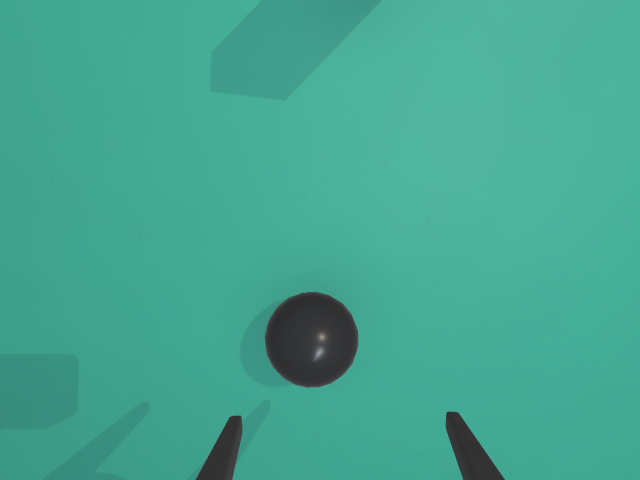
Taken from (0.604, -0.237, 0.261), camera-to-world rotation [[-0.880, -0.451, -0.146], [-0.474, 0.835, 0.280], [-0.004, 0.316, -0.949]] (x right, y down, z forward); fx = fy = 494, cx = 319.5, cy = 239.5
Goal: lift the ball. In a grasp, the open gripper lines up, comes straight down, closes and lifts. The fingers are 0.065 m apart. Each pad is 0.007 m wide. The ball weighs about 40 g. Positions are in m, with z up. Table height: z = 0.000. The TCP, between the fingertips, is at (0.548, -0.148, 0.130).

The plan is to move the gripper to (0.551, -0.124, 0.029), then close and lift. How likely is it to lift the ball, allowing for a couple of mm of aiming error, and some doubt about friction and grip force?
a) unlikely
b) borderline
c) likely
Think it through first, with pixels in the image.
Open fingertips: (247, 326) and (370, 324)
Their height above the table: 0.029 m
Way in: clear.
The fingers overlap it by 0.020 m from their tips.
Width at the pads: 0.045 m
Once gripped, the pads press on it about 20° from head-on.
Weight: about 40 g
Center of mass: (311, 338), 0.010 m horizontally from the middle of where it's gripped
The pads can hold that.
Answer: c
